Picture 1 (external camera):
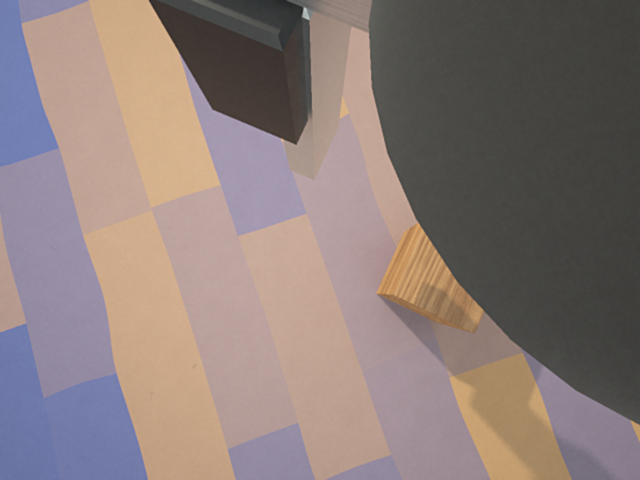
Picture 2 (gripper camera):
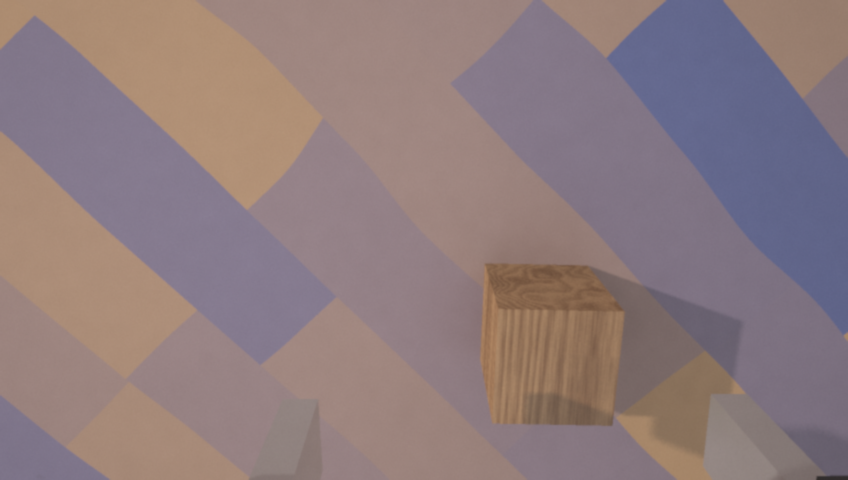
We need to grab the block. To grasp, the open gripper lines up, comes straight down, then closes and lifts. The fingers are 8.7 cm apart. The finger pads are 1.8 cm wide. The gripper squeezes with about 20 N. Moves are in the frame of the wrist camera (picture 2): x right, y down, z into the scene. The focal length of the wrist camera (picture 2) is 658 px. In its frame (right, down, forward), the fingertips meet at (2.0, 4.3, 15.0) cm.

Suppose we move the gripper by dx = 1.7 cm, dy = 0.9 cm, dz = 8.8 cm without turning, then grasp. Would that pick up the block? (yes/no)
yes
